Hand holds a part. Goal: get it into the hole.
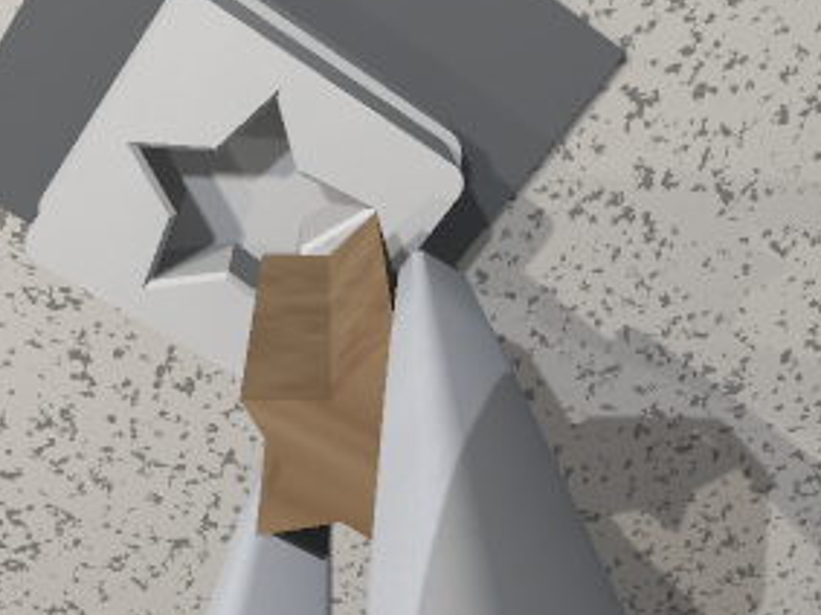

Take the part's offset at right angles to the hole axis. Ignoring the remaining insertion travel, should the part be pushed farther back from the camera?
No.

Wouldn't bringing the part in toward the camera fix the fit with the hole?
Yes

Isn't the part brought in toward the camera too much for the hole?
No

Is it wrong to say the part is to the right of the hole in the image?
No

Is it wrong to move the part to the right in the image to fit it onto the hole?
Yes

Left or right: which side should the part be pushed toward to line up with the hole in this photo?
left

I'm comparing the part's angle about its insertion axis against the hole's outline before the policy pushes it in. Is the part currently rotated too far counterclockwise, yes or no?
Yes.

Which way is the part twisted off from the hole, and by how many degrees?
Counterclockwise, 2°
